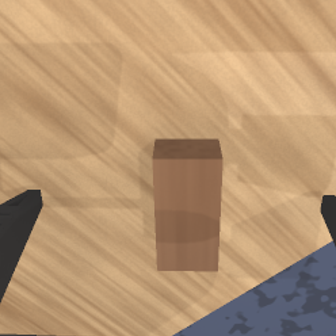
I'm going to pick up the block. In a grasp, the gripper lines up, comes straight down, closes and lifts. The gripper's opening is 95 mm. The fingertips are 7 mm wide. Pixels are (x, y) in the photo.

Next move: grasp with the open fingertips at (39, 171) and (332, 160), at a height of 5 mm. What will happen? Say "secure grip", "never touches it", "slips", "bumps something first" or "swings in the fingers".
secure grip
